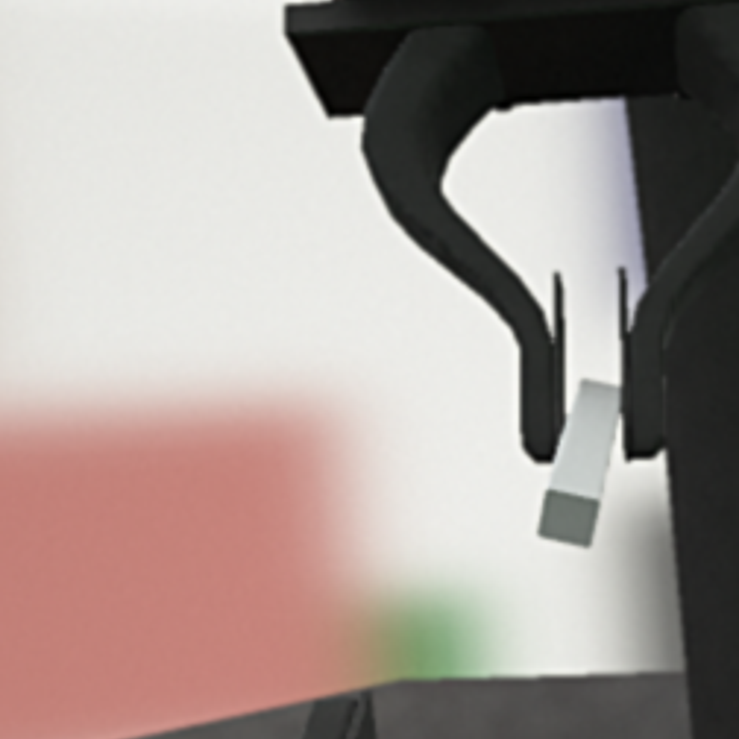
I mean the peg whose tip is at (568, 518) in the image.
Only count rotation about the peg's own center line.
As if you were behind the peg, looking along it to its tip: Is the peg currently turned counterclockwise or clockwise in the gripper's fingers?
Counterclockwise
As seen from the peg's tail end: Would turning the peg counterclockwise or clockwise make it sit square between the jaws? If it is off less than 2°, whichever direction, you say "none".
Clockwise
